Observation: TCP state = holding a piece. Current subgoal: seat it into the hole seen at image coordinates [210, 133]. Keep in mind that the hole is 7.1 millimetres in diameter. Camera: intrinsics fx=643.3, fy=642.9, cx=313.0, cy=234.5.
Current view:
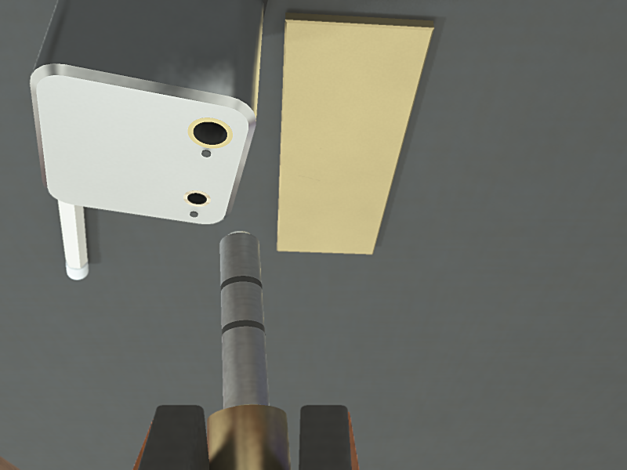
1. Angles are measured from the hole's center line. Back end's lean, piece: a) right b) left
a
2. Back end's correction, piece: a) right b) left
b
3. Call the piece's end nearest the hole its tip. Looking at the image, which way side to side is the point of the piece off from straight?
Left
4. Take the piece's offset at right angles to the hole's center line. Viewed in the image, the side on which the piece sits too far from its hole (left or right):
Right
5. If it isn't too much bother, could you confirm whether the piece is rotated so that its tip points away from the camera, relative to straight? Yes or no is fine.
Yes
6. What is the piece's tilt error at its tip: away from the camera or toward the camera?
The tip is off by 2° away from the camera.
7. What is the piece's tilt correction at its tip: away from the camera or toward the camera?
The tip needs 2° toward the camera.
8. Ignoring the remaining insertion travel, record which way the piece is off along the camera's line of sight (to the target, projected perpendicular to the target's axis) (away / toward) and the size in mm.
Toward, 12.9 mm
